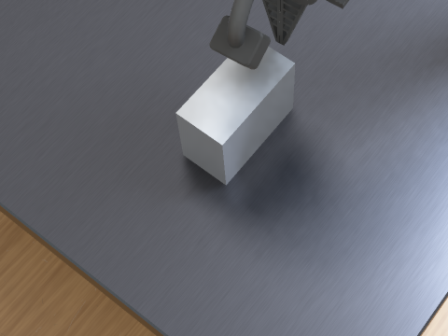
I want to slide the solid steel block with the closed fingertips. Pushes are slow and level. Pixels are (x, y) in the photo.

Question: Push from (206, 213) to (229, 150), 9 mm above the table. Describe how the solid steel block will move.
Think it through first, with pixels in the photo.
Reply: In the photo, it goes mostly up.
The center of mass is at (237, 110). Projected to the push's height, it's at (238, 126).
The push's line passes through the center of mass.
Pushing up, through the center of mass, slides it with almost no turn.
Answer: It slides along with almost no turn.
